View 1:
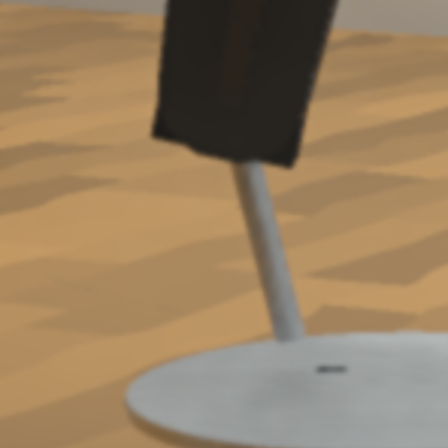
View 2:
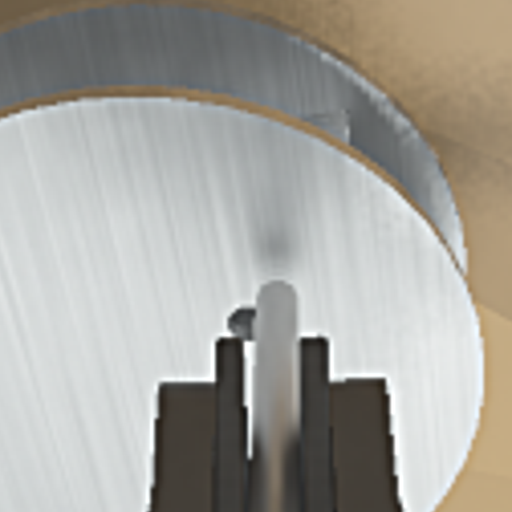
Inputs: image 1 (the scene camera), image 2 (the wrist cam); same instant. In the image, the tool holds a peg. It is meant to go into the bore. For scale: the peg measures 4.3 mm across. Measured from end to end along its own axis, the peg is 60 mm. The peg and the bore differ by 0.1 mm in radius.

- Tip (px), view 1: (290, 338)
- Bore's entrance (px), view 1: (331, 369)
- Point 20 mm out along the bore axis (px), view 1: (327, 231)
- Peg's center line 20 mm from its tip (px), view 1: (256, 203)
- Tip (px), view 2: (277, 299)
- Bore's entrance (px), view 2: (249, 323)
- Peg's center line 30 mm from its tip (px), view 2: (275, 442)
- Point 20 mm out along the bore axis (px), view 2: (249, 448)
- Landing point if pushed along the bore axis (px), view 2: (276, 277)
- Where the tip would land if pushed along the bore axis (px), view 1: (291, 364)
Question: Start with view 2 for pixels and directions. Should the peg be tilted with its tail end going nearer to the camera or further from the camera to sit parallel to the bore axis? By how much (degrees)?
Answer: Further, 12°
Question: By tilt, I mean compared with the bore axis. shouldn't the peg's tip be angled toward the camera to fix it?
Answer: yes
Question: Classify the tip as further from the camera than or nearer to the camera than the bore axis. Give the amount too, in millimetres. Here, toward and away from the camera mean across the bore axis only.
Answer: Nearer, 5.8 mm
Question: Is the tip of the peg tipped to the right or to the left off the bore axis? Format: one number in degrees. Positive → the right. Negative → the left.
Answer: 1
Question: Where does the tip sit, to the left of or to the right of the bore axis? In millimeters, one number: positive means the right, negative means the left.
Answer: 2.9
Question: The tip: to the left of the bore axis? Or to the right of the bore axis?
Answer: Right
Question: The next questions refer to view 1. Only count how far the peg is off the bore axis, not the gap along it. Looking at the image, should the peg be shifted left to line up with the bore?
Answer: No
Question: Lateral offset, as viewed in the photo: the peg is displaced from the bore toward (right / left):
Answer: Left
